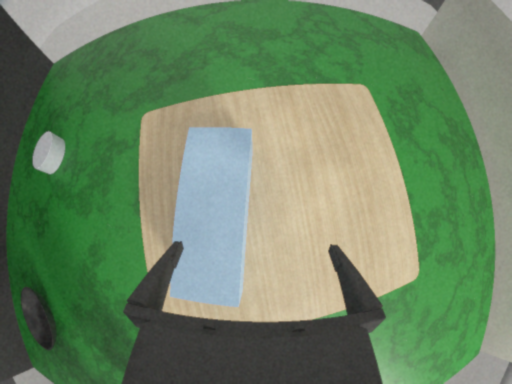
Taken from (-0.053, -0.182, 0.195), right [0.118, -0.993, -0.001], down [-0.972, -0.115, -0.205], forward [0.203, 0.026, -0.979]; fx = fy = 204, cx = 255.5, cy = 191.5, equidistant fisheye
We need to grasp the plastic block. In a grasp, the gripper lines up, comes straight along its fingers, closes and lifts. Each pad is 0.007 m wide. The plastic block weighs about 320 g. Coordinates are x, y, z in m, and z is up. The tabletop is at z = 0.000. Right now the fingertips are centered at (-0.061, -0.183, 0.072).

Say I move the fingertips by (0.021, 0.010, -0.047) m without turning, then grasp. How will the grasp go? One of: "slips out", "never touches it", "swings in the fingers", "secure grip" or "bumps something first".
bumps something first

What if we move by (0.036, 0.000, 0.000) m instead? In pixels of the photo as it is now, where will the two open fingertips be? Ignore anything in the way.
(191, 188) and (332, 191)

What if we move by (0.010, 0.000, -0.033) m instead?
(199, 229) and (315, 232)

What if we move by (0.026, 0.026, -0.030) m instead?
(171, 205) and (285, 208)

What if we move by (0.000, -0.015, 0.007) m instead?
(203, 249) and (355, 249)
